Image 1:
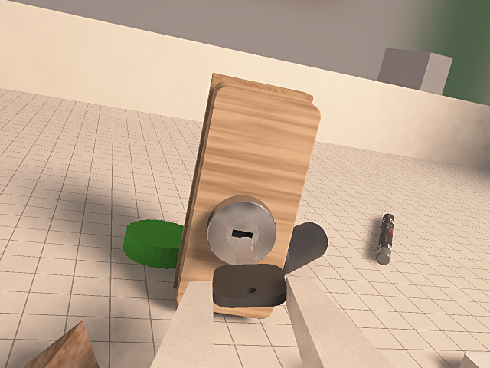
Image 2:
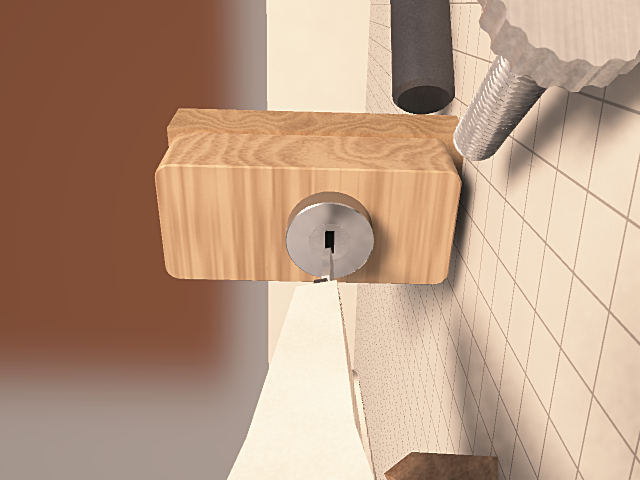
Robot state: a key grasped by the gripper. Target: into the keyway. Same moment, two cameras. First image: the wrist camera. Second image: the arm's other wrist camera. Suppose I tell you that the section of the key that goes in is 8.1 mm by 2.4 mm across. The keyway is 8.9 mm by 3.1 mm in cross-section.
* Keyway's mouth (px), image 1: (242, 234)
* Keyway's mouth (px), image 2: (329, 242)
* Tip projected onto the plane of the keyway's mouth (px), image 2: (327, 240)
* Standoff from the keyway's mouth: 7 mm
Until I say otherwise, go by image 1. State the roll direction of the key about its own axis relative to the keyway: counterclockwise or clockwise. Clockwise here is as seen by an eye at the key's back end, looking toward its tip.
Counterclockwise
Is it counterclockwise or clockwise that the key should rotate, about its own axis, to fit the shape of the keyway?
Clockwise
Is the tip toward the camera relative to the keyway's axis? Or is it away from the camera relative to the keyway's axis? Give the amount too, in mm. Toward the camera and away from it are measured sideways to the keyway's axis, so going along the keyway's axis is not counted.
0 mm
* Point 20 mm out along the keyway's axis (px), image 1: (245, 254)
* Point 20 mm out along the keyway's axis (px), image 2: (329, 275)
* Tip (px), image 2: (327, 251)
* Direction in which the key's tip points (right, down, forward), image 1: [-0.04, -0.27, 0.96]
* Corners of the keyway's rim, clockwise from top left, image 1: (232, 229), (253, 232), (251, 239), (231, 236)
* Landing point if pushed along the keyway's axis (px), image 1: (244, 233)
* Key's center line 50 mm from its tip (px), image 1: (250, 301)
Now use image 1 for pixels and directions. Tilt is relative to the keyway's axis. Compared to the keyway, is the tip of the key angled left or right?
Right.
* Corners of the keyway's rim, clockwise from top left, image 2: (325, 230), (334, 230), (333, 253), (324, 253)
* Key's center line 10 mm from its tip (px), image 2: (327, 269)
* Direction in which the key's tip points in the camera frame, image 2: [0.00, -0.54, 0.84]
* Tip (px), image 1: (245, 239)
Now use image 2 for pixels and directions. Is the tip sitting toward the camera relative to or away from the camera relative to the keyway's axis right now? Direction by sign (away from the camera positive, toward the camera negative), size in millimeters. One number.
-1
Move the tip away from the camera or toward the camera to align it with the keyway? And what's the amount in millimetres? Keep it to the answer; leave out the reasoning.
Away, 1 mm
